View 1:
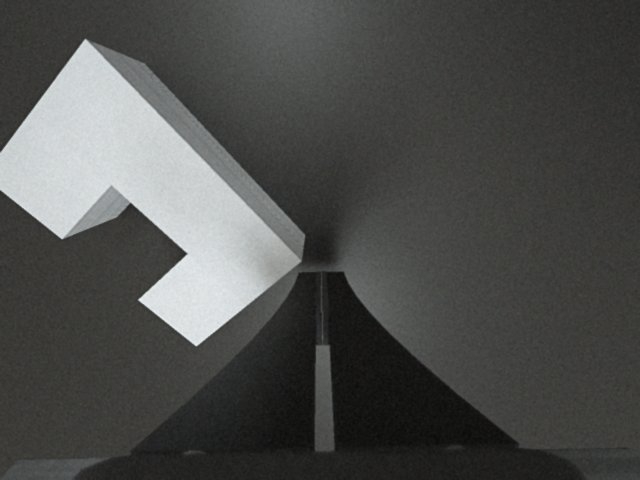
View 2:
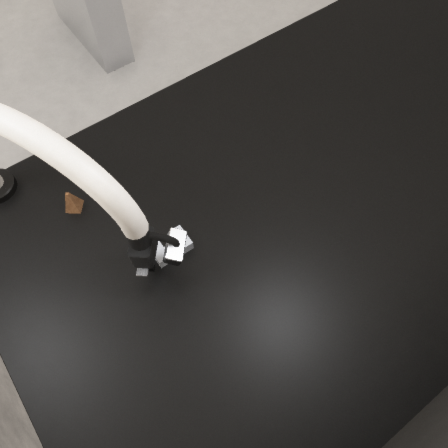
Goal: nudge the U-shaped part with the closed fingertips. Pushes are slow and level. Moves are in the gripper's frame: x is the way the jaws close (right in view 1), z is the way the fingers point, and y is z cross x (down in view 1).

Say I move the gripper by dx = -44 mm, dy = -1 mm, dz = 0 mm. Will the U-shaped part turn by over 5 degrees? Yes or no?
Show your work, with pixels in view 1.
The push goes from (321, 288) to (208, 288).
In view 1, it goes mostly left.
The center of mass is at (176, 205).
The push's line passes below the center of mass.
Pushing left, below the center of mass, turns it clockwise.
Answer: Yes

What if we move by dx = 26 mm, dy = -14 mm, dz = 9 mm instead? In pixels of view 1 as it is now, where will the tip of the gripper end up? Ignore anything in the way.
(384, 244)

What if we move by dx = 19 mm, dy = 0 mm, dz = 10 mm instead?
(366, 275)
